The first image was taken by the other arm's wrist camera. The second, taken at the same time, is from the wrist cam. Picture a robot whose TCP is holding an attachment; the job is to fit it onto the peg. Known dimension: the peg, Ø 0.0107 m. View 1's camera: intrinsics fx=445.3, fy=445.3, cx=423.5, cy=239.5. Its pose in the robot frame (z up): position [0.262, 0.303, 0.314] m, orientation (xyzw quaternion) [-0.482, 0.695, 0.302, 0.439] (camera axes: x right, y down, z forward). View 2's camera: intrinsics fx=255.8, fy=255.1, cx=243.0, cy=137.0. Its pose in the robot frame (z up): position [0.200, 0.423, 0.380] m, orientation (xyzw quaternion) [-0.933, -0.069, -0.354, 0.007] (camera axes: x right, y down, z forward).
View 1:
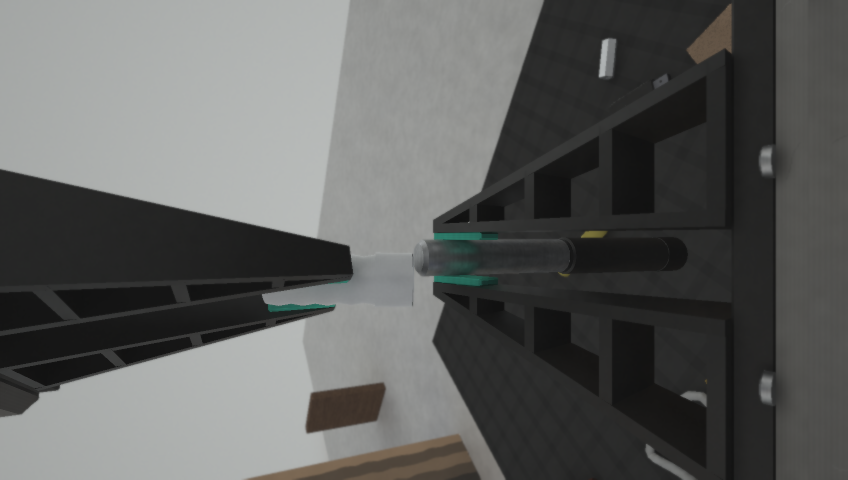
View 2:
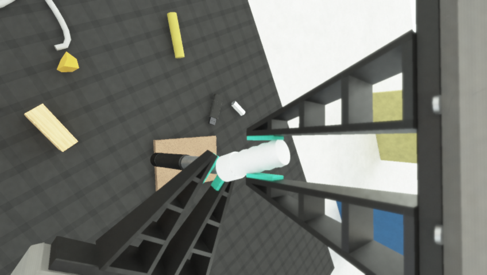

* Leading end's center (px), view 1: (412, 279)
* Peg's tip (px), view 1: (418, 258)
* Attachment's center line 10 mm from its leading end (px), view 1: (376, 279)
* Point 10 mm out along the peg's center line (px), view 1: (384, 258)
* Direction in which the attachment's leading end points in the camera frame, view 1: [1.00, 0.01, 0.08]
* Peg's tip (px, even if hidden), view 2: (230, 167)
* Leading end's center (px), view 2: (224, 168)
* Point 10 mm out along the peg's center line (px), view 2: (241, 168)
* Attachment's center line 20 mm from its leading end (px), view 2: (251, 160)
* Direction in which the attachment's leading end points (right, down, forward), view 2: [-0.76, 0.28, 0.59]
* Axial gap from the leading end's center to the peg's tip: 2.9 mm
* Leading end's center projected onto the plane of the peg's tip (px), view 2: (221, 168)
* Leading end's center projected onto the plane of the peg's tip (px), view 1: (422, 279)
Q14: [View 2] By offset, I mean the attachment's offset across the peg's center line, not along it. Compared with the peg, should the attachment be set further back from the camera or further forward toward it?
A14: Further back
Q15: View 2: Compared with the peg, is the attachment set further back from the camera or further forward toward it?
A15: Further forward
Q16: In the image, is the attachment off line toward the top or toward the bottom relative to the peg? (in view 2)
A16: Toward the bottom
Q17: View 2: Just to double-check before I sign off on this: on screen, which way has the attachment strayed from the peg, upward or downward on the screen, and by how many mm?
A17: Downward, 1.1 mm
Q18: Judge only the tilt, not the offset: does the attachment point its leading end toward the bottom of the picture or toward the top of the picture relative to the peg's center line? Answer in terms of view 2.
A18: Down
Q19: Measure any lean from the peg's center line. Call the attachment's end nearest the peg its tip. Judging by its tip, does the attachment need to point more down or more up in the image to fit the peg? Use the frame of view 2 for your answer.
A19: up
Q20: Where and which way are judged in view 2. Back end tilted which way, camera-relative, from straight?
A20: Away from the camera.
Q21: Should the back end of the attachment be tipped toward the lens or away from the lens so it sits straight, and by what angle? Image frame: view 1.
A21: Toward the lens, 17.8°
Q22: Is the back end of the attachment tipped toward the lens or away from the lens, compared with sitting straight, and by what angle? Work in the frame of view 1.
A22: Away from the lens, 17.8°
